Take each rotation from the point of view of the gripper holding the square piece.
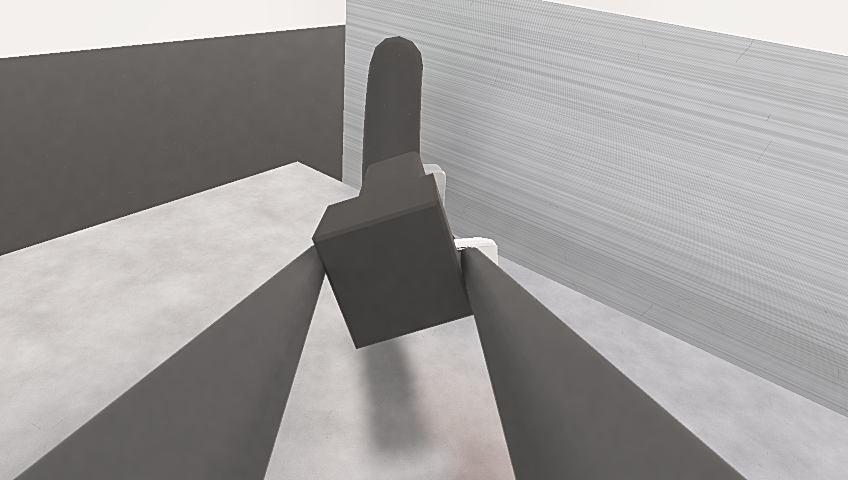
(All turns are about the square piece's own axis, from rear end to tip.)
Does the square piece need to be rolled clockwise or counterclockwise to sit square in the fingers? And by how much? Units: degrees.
19.2° clockwise

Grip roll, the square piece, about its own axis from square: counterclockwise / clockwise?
counterclockwise
